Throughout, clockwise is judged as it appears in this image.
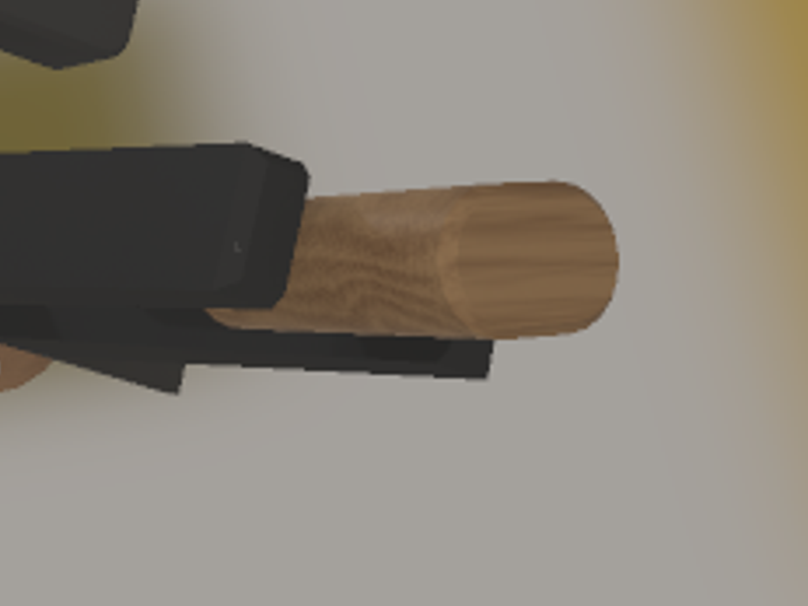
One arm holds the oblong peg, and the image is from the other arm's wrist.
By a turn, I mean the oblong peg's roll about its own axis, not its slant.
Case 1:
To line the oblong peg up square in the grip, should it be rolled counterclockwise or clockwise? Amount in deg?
clockwise, 19°
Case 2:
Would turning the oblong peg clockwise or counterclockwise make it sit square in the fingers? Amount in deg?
clockwise, 19°
